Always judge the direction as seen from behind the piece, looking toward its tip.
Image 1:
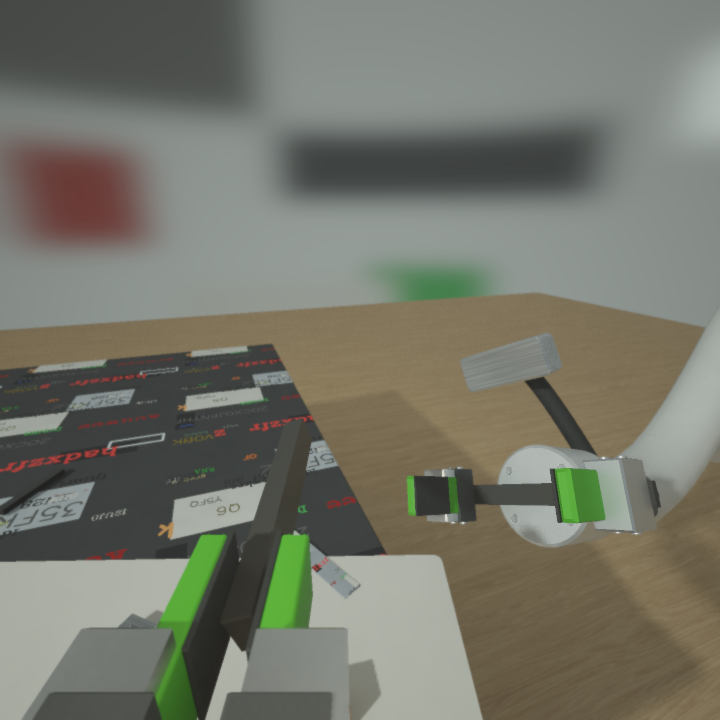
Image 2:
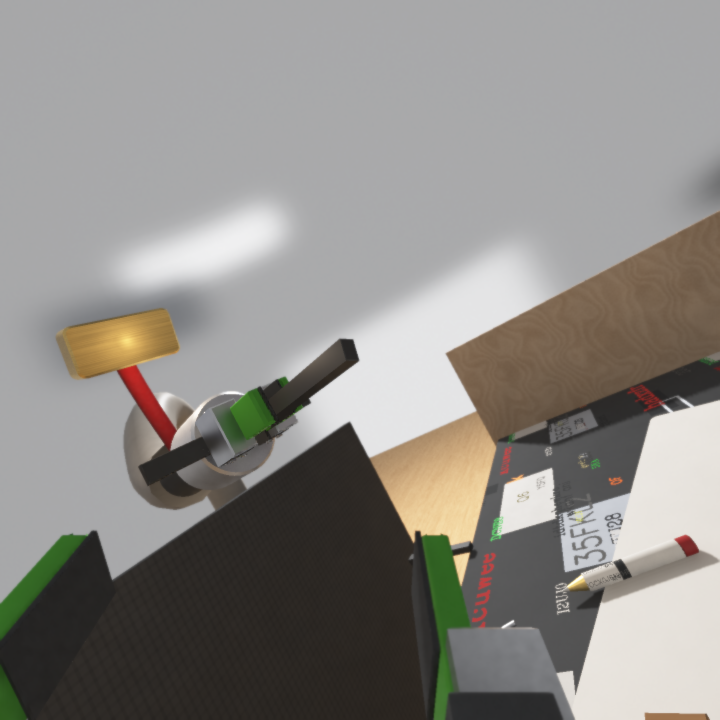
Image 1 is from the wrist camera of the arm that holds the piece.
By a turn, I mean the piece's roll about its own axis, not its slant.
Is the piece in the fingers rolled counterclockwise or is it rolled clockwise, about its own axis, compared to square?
counterclockwise

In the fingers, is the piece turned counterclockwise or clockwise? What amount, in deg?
counterclockwise, 19°
